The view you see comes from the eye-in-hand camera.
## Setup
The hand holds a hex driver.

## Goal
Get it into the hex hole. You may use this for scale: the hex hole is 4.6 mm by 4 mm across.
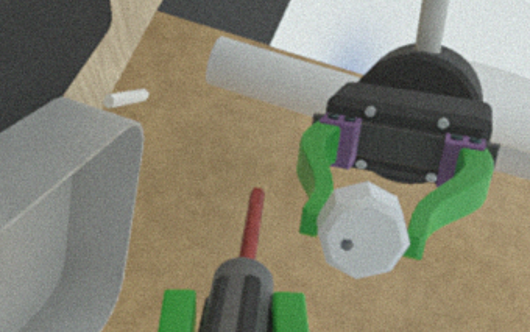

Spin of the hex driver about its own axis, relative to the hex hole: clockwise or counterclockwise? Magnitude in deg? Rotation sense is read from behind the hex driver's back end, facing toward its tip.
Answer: Hard to tell from this view: probably between 20° clockwise and 10° counterclockwise. I'd look again from closer, or from another side.

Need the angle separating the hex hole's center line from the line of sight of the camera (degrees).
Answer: 25°

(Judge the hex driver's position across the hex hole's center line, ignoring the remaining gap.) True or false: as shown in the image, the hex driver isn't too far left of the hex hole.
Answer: False

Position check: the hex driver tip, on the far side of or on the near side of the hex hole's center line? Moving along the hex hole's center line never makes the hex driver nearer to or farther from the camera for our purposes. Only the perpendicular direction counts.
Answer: near side

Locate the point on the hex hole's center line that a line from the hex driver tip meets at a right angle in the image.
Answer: [350, 275]

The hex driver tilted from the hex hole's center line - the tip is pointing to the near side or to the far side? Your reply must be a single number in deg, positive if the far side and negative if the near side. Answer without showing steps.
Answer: -7

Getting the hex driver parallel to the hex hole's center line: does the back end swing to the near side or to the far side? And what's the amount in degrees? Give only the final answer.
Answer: near side, 7°

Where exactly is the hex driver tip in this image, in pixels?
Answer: [257, 192]

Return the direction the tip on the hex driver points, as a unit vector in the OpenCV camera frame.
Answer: [0.13, -0.49, 0.86]

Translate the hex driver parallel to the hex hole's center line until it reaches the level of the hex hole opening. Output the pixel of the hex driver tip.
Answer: [262, 168]

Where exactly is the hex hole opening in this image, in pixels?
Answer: [346, 244]
